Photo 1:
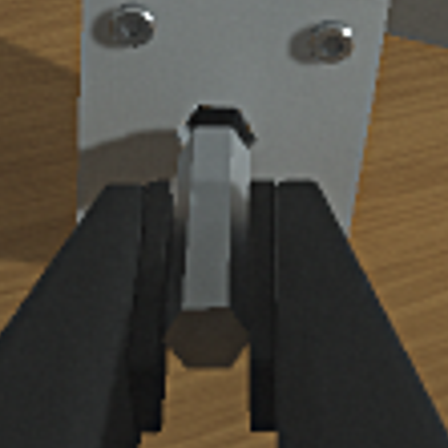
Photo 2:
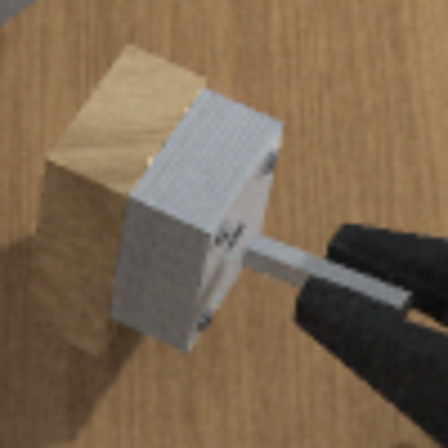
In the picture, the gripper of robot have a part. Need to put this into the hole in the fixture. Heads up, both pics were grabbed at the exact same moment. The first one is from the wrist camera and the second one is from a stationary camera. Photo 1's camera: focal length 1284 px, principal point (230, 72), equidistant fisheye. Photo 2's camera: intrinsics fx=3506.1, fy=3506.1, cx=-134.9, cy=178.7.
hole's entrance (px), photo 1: (215, 136)
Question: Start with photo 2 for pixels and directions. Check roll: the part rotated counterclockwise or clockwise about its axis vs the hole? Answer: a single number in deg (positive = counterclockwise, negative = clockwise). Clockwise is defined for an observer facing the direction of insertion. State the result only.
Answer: 7
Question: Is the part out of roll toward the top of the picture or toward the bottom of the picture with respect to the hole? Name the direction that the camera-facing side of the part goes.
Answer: down
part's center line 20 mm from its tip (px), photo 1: (210, 257)
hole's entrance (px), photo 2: (233, 242)
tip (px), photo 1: (214, 154)
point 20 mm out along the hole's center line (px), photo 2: (326, 285)
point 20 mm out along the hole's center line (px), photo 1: (209, 251)
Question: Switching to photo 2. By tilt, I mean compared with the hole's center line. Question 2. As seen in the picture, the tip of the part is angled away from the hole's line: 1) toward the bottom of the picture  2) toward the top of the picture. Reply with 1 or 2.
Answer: 1
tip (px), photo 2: (250, 249)
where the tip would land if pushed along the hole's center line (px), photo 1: (215, 135)
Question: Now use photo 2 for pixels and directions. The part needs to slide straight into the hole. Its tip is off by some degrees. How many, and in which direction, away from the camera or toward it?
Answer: 5 degrees, away from the camera.
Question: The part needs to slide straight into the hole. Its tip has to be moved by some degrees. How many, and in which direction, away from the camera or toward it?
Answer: 5 degrees, toward the camera.
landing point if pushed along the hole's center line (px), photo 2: (233, 241)
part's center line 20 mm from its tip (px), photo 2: (344, 286)
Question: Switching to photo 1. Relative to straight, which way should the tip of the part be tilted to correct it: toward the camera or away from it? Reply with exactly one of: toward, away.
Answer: toward
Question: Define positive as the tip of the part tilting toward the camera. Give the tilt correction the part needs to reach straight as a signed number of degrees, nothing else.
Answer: 6
